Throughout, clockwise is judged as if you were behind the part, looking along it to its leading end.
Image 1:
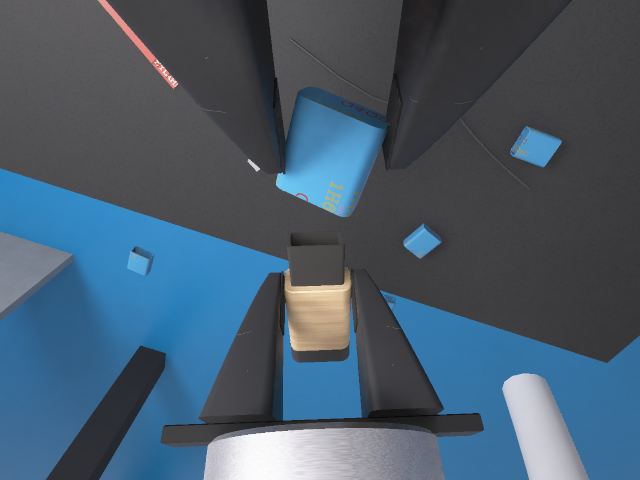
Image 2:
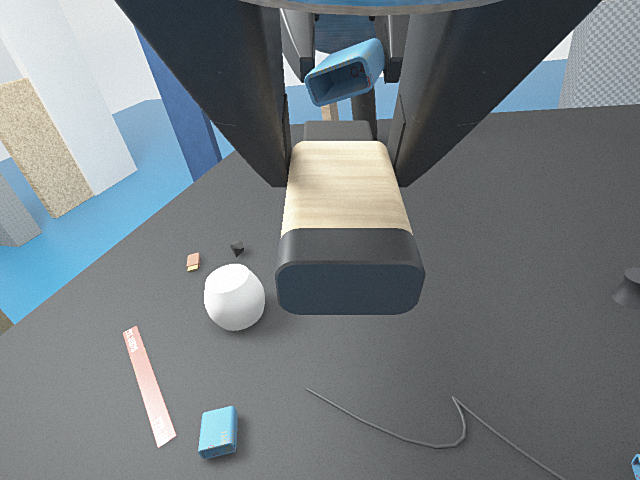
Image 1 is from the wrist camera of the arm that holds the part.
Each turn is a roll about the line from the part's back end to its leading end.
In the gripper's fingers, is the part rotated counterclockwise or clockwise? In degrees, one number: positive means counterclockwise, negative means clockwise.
-22
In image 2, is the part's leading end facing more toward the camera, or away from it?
Toward
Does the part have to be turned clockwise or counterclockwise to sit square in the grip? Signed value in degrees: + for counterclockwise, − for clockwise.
+22
